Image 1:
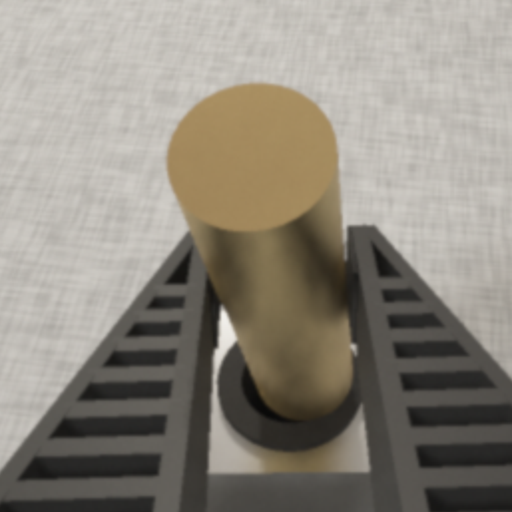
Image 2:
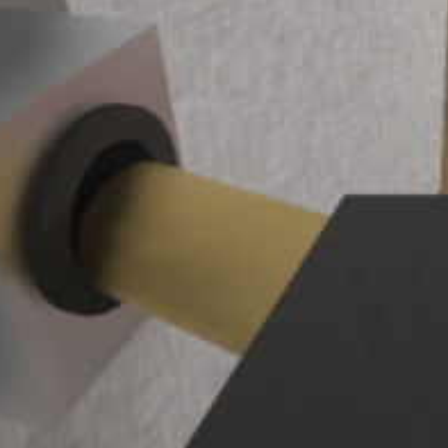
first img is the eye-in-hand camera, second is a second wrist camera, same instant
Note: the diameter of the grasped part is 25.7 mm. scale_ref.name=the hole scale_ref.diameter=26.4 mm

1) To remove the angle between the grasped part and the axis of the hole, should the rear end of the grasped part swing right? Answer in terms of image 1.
Yes
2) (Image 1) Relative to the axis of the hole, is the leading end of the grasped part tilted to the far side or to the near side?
Far side
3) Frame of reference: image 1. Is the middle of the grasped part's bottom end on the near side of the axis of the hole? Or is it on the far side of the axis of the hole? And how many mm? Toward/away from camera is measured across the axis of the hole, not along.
0.1 mm to the near side
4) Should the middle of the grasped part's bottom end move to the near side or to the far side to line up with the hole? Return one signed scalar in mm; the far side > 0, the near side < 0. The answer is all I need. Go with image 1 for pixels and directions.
+0.1
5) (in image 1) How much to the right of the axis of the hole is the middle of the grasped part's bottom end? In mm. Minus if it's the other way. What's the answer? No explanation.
+3.8
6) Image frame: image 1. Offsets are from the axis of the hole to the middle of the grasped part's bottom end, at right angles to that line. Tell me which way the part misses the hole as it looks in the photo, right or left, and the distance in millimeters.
Right, 3.8 millimeters
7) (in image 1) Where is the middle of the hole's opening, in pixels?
(289,379)
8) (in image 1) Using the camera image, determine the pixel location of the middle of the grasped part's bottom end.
(304,372)
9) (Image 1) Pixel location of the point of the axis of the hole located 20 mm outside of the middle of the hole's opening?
(288,337)
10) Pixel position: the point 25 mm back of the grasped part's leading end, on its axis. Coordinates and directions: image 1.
(296,342)
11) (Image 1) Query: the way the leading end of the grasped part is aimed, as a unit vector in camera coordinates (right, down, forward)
[0.10, 0.41, 0.91]
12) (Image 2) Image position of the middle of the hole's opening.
(118,209)
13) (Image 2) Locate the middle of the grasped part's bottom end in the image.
(138,228)
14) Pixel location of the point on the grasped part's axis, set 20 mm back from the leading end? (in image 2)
(213,257)
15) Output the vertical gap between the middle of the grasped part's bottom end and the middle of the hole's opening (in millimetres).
3.6
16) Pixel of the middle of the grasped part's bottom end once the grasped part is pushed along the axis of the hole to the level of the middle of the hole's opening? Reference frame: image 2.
(122,225)
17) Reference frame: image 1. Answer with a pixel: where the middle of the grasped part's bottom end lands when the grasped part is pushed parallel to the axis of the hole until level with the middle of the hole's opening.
(304,379)
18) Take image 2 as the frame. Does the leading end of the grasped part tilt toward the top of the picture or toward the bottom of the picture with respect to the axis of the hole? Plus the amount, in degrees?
7° up
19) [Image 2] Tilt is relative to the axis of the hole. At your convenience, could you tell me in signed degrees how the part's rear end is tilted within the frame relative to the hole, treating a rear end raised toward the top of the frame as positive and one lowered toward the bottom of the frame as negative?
-7°
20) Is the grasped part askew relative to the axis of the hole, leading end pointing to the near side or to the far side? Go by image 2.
Far side
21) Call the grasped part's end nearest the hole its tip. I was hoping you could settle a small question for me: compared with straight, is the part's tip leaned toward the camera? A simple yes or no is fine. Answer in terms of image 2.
No
